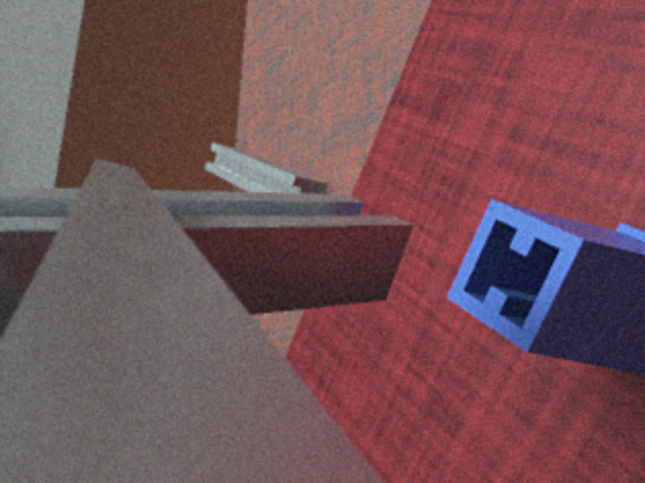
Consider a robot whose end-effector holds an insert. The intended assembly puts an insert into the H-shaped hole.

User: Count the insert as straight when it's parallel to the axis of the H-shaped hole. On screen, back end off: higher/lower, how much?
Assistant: Lower, 9°
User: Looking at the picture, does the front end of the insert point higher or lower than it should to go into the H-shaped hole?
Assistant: higher
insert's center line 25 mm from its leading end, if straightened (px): (253, 220)
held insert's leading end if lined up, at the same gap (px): (358, 237)
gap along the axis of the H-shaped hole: 0.037 m
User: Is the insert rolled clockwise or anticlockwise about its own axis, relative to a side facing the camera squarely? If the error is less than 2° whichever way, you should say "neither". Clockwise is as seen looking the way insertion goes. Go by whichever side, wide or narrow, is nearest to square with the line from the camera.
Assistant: clockwise
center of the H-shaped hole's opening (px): (508, 271)
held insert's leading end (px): (365, 245)
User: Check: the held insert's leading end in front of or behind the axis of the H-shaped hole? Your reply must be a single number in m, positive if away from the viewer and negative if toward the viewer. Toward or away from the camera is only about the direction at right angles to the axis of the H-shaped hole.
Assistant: -0.003
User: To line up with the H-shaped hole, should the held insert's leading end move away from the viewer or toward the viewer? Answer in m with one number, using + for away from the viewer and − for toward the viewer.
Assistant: 0.003
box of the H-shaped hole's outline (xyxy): [465, 221, 558, 324]
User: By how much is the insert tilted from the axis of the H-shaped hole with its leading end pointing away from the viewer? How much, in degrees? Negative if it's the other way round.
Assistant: 19
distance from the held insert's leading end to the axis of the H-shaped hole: 0.003 m
